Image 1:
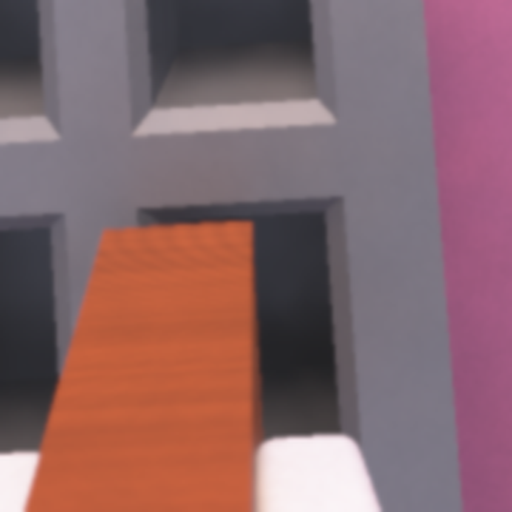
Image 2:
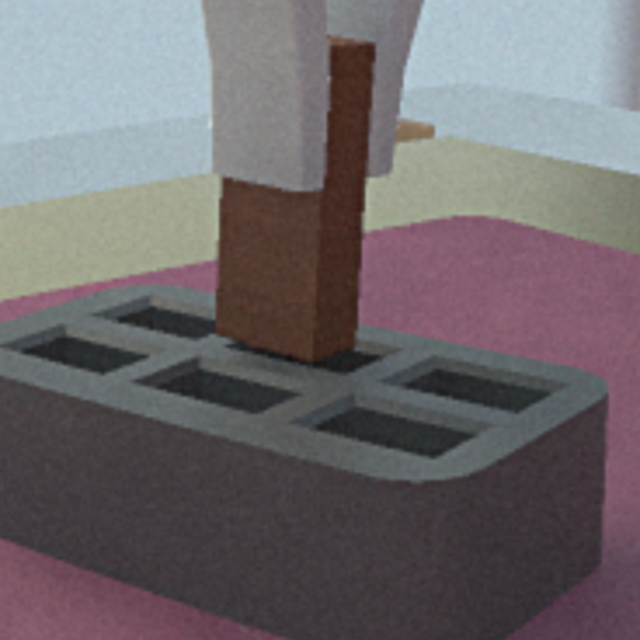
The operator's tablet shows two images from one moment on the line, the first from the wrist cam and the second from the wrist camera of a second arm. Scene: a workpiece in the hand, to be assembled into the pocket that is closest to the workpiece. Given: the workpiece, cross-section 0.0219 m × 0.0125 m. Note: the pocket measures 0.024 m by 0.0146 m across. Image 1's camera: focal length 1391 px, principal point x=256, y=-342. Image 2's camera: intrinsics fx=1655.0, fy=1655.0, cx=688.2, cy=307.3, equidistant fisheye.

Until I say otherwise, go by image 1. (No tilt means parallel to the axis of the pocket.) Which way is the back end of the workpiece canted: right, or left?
It's canted right.
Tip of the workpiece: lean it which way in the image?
Right
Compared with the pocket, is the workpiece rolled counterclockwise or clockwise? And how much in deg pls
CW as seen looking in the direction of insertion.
Clockwise, 1°
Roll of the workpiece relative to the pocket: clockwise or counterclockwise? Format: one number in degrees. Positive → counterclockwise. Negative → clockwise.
-1
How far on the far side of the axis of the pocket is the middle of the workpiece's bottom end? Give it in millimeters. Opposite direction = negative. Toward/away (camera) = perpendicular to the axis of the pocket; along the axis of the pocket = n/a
-0.8
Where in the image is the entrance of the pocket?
x=250, y=366
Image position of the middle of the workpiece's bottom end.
x=184, y=355
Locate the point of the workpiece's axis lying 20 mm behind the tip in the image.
x=170, y=486
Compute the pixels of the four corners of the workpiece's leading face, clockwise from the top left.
x=104, y=227, x=251, y=219, x=265, y=483, x=117, y=492
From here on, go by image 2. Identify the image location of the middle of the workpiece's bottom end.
x=285, y=342
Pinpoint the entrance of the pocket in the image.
x=313, y=347
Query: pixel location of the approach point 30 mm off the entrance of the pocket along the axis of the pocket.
x=312, y=180
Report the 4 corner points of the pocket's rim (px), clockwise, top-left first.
x=234, y=346, x=285, y=326, x=392, y=349, x=343, y=370
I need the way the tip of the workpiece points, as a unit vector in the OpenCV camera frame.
[-0.11, 0.96, 0.25]
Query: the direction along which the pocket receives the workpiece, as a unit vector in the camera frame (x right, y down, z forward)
[-0.06, 0.96, 0.27]
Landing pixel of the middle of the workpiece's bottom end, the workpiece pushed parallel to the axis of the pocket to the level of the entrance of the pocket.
x=285, y=353
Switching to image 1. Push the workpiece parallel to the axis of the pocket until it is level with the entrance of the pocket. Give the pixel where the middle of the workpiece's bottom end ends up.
x=186, y=345
